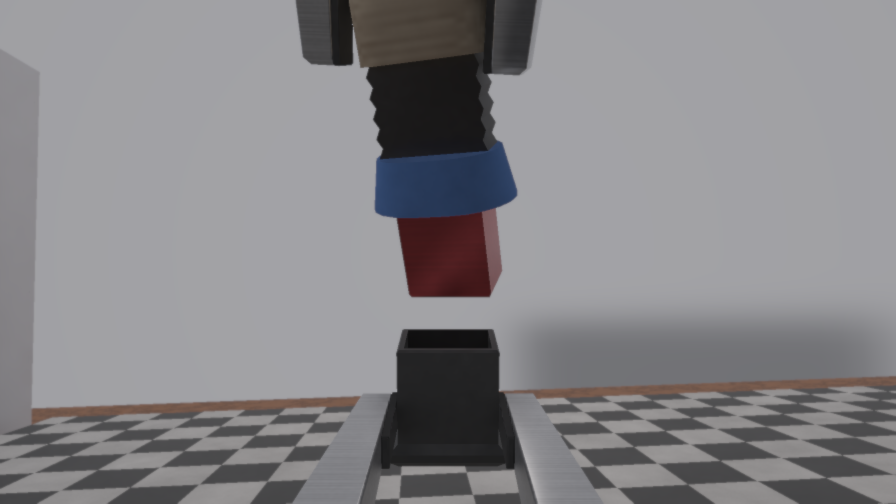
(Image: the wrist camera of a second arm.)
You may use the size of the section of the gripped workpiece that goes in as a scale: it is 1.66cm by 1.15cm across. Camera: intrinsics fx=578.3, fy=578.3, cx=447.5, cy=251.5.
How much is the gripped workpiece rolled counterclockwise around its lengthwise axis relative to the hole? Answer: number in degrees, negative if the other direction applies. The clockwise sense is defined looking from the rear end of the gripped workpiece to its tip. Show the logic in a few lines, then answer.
Across its tip, its midline runs from [420, 286] to [495, 285]
Matched to the hole, that would run from [418, 290] to [496, 281]
So it's rolled about 16° clockwise
Answer: -16

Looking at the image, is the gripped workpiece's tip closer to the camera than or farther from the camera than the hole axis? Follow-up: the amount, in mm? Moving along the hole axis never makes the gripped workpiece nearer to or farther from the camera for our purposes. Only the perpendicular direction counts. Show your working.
Tip at [457, 286], hole at [448, 338]
Gap along the axis ≈ 10.9 mm
Pushed straight in, it lands at [457, 337]
Its miss has a component of 1.3 px farther from the camera
Scale that way ≈ 1.52 px/mm
Offset = 1.3 / 1.52 = 0.9 mm
Answer: 0.9 mm farther

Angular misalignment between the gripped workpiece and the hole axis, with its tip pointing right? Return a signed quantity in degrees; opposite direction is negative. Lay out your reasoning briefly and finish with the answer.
Tip at [457, 286]
50 mm back along its center line: [422, 22]
If it were straight, that would be at [457, 26]
The difference has a component of 34.8 px left
At about 5.53 px/mm, that's 34.8 / 5.53 = 6.3 mm
Its rear end leans asin(6.3 / 50) = 7° that way, so its tip points right
Answer: 7

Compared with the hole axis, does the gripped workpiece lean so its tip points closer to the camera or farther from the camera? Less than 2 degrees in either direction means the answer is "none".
Farther
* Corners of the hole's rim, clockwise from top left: [408, 330], [487, 330], [492, 348], [403, 348]
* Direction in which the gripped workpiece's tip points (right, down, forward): [0.13, 0.93, 0.34]
